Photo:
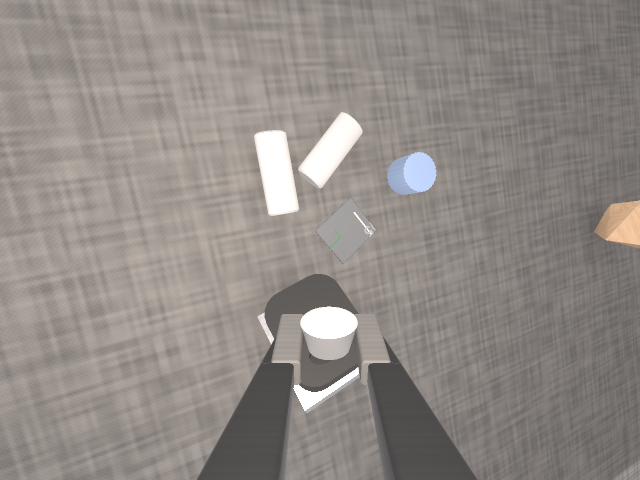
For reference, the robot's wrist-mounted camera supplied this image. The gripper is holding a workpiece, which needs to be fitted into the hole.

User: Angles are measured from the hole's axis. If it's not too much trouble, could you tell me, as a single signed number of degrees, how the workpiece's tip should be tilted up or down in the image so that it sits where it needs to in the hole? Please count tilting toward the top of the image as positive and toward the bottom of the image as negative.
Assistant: -2.2°
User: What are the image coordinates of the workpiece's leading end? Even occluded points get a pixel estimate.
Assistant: (329,348)
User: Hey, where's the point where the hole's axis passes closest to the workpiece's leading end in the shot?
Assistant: (327,345)
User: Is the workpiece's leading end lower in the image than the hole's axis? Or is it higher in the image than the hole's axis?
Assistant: Lower
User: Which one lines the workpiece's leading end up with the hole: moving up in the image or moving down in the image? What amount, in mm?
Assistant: Up, 1 mm
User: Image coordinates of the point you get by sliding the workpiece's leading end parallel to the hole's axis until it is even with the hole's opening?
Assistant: (328,352)
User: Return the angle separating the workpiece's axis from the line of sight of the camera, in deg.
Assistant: 10.0 degrees
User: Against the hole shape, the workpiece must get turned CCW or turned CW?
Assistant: CCW
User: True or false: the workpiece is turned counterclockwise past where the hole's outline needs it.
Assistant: False
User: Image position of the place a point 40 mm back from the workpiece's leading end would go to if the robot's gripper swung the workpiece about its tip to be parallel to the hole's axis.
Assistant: (332,321)
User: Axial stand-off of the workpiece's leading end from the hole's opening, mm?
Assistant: Unclear when looking along the axis: probably 0 to 16 mm. A side view would settle it.
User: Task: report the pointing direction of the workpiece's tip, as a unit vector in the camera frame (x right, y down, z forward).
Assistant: [0.03, 0.50, 0.87]
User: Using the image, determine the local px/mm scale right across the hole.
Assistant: 2.1
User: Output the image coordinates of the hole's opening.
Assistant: (326,349)
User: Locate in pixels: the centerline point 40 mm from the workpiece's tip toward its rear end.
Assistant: (328,325)
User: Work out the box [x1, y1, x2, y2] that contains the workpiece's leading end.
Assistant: [311, 339, 346, 357]
